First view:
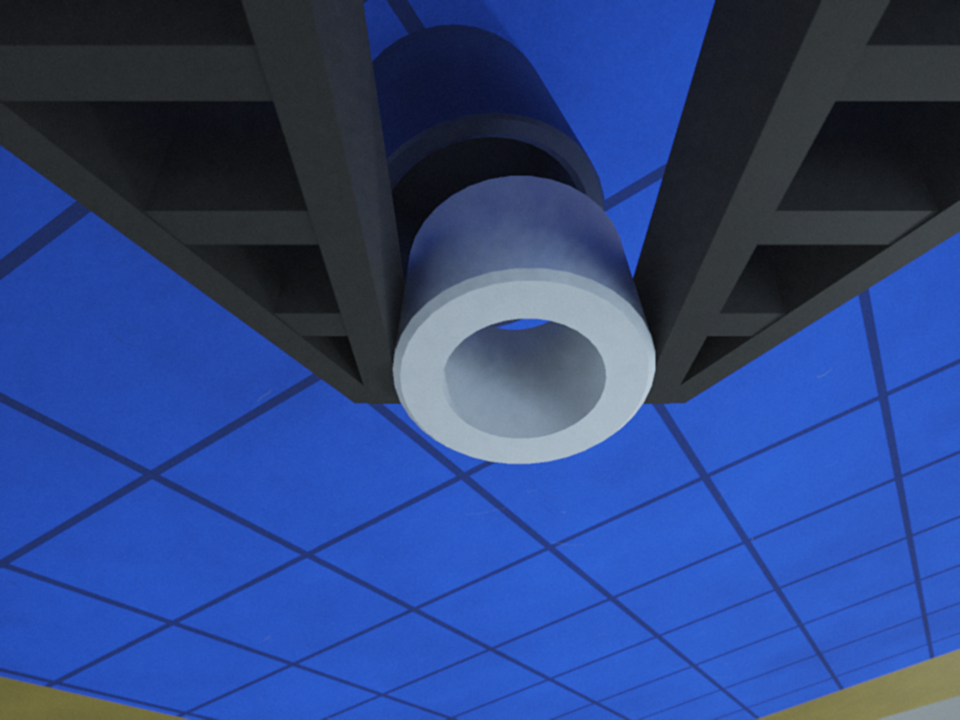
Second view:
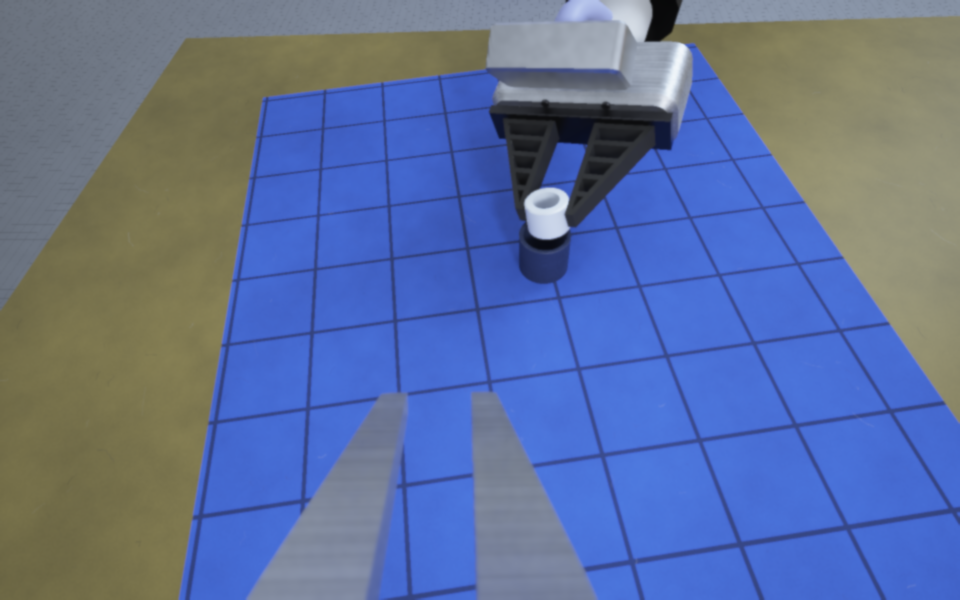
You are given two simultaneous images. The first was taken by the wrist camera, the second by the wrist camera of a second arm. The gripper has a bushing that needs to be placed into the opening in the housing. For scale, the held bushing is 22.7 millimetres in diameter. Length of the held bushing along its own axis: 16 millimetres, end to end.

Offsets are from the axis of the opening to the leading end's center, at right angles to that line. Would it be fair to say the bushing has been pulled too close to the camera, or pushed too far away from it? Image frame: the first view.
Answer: pushed

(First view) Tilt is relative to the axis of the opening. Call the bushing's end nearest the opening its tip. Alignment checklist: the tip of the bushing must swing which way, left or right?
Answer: left

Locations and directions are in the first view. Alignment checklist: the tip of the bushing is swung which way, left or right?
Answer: right

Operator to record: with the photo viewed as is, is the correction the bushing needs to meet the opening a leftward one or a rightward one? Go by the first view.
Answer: Leftward

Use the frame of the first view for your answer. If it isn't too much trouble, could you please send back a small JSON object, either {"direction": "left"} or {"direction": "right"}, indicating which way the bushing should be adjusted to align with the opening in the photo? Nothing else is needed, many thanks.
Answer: {"direction": "left"}

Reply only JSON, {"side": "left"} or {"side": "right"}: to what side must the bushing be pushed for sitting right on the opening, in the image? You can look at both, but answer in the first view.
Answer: {"side": "left"}

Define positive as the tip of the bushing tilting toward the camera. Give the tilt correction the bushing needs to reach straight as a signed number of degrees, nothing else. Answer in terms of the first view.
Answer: 6

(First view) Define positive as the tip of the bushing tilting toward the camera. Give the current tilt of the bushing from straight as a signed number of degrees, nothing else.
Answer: -6

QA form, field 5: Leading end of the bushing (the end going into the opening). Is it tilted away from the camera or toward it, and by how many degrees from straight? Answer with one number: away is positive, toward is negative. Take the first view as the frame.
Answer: 6°
